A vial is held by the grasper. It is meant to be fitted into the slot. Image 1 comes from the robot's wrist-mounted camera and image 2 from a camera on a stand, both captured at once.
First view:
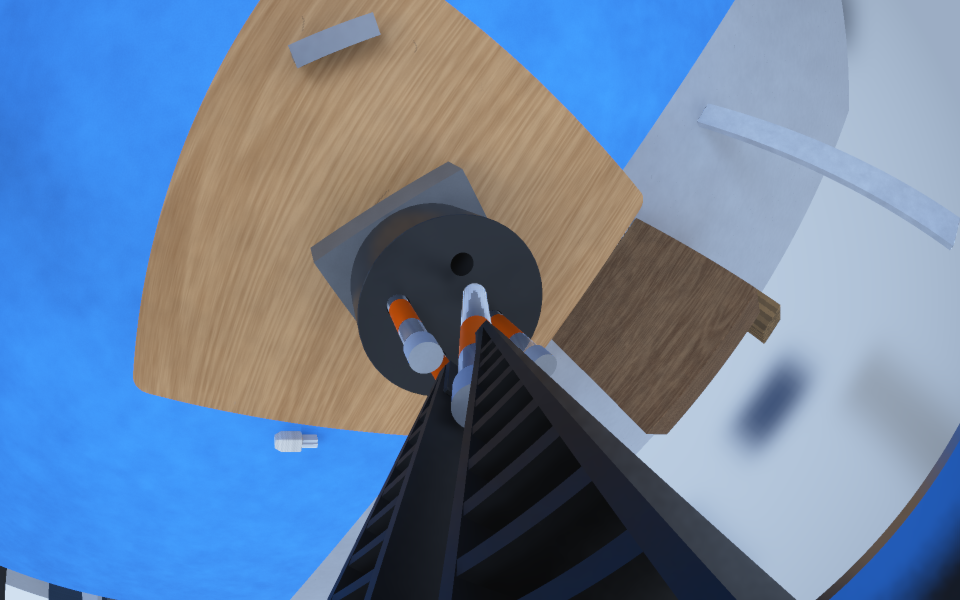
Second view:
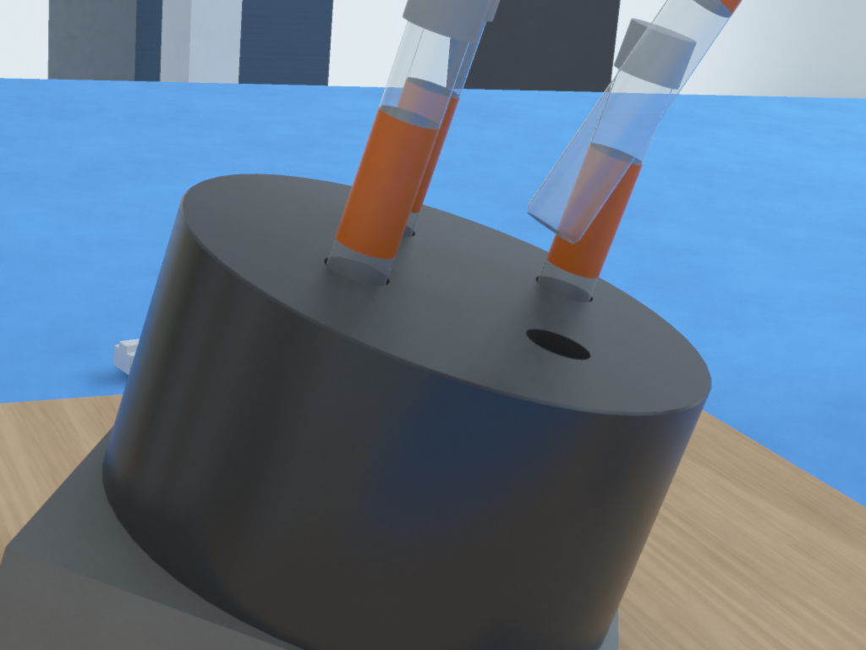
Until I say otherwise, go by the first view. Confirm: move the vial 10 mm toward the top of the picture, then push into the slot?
Not yet. Tilt the vial's tail end 20° to the right and 5° toward the bottom of the picture, pivoting on its tip. Then make that move, and guide it straight in.
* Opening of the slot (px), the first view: (462, 264)
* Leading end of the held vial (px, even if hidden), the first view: (474, 294)
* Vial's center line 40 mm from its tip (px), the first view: (476, 322)
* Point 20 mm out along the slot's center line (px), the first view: (477, 275)
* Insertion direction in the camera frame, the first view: [-0.38, -0.34, 0.86]
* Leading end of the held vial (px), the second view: (550, 227)
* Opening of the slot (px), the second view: (558, 344)
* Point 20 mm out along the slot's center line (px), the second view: (598, 240)
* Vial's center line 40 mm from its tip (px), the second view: (678, 38)
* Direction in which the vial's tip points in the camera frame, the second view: [-0.56, 0.83, 0.03]
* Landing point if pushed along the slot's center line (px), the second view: (515, 320)
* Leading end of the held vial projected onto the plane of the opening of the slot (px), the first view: (461, 282)
